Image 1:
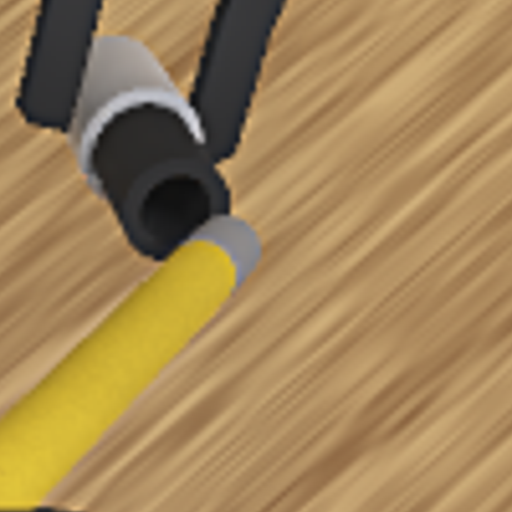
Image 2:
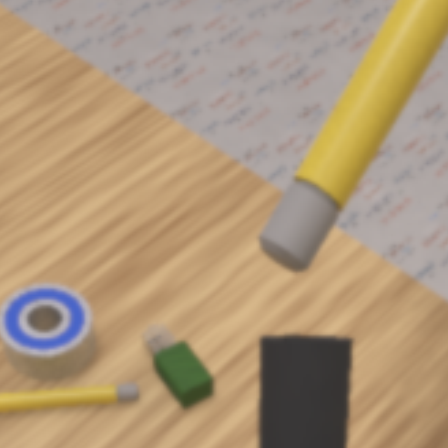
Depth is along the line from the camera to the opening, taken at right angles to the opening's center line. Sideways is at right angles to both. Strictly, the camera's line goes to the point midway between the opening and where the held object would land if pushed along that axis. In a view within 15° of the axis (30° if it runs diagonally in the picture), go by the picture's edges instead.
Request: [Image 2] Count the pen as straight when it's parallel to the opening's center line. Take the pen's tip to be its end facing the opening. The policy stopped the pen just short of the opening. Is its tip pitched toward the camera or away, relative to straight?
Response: Its tip is pitched toward the camera.
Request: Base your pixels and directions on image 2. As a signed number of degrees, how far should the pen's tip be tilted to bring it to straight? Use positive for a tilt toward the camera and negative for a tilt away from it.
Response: -10.0°
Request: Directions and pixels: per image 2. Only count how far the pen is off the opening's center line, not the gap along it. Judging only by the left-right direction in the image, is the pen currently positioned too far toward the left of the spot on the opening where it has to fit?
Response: Yes
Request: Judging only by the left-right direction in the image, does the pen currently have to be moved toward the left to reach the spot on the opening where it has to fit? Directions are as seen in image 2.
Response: No
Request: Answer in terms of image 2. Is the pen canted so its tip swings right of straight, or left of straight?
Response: Left
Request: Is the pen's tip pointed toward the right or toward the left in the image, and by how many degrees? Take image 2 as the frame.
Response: Toward the left, 30.4°
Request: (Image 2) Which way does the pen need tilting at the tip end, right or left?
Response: Right
